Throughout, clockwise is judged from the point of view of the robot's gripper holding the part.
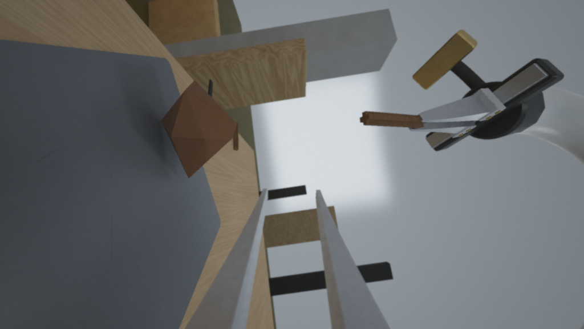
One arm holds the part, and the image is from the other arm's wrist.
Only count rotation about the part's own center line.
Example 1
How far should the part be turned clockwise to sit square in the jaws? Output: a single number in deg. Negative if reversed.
23
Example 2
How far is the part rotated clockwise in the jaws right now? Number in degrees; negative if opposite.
-23
